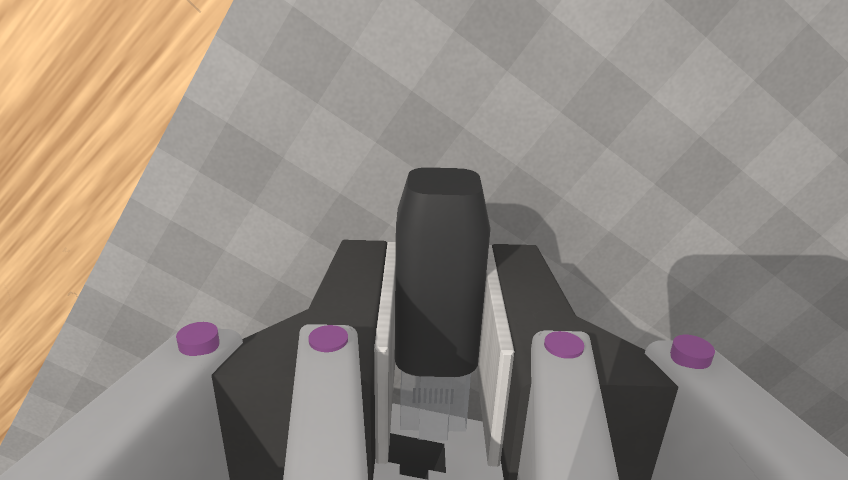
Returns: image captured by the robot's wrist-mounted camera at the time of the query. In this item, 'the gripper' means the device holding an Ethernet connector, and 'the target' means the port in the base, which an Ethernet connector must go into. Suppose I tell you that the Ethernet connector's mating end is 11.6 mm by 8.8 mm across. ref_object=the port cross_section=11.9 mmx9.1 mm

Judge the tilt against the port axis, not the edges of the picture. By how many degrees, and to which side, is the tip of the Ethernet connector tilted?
14° to the right
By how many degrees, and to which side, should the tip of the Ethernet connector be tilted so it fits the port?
14° to the left
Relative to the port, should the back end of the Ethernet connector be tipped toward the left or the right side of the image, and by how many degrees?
Toward the right side, 14 degrees
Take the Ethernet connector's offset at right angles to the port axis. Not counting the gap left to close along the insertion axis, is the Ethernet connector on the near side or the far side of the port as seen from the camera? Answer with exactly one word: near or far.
far
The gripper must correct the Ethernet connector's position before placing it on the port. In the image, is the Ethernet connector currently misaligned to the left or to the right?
To the right
